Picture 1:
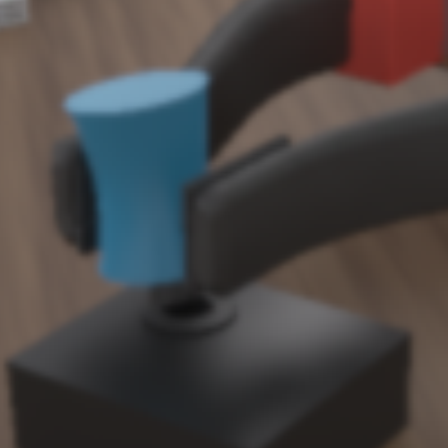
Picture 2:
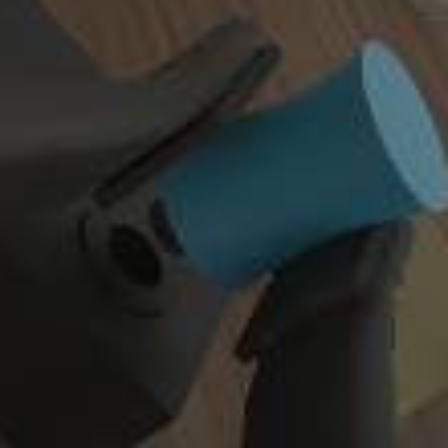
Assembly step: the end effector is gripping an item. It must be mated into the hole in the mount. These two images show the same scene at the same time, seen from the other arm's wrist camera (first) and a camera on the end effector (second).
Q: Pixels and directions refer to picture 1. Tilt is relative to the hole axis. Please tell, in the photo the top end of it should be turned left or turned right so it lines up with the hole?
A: right
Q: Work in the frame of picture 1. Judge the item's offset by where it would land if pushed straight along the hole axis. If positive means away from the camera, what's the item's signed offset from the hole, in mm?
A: -2 mm
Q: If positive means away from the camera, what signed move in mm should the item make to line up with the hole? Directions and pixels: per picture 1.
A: +2 mm
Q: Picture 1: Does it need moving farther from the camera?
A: Yes.
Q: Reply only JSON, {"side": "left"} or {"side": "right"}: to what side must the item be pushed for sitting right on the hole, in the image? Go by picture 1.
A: {"side": "right"}
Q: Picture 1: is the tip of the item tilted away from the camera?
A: no
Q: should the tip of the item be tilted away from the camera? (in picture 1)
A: yes
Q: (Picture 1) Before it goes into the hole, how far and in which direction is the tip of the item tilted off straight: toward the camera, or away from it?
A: 7° toward the camera
